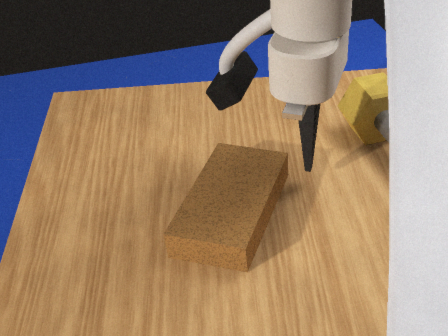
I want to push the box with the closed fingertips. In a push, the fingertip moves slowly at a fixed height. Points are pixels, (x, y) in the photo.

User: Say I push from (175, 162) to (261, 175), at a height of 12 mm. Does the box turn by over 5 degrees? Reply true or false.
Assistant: true

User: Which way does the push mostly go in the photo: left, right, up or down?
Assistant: right
